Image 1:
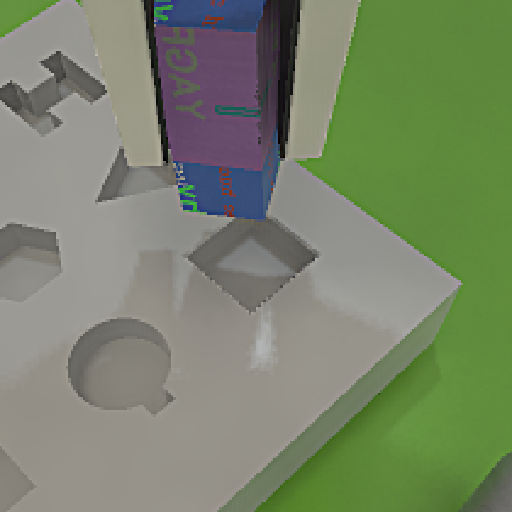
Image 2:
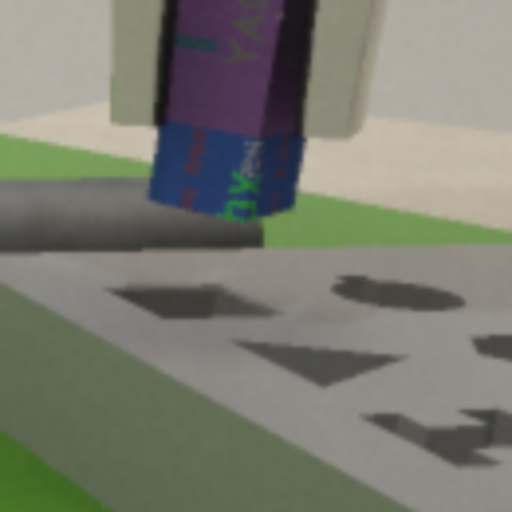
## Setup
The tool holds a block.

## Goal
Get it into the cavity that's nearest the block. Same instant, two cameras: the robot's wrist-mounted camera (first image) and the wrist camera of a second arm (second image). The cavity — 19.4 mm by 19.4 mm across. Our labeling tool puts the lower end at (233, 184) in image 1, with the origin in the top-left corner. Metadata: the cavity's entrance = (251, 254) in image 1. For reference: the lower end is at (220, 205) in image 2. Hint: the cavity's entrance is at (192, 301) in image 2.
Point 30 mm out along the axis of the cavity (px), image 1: (250, 136)
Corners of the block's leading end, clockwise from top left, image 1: (204, 150), (282, 158), (264, 221), (183, 211)
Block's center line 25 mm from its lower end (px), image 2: (251, 28)
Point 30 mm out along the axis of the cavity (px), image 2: (218, 97)
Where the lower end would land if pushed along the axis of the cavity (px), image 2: (206, 309)
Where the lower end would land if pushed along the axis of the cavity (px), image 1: (235, 239)
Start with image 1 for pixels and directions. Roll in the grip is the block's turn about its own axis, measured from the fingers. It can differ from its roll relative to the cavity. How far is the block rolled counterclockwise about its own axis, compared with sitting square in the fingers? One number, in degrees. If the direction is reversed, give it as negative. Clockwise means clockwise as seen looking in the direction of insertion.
-16
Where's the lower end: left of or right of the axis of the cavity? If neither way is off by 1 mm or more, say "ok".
Left
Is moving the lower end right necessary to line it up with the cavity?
Yes
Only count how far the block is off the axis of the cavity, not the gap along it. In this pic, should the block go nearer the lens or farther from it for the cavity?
Nearer
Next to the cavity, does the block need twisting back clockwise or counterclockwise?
clockwise
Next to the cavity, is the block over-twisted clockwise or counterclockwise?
counterclockwise
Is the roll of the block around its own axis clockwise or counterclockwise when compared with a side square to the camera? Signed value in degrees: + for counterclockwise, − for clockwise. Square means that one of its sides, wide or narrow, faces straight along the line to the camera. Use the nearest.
-18
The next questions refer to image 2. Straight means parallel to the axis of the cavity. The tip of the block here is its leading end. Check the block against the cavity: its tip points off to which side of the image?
Left
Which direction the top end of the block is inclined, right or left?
It is inclined to the right.
